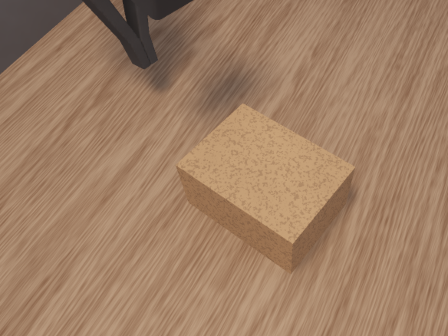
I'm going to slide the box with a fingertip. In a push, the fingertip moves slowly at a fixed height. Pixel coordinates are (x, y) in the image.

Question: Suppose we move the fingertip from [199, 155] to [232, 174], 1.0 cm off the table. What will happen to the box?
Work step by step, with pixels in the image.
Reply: In the image, it goes mostly right.
The center of mass is at [266, 186]. Projected to the push's height, it's at [266, 197].
The push's line passes through the center of mass.
Pushing right, through the center of mass, slides it with almost no turn.
Answer: It slides along with almost no turn.
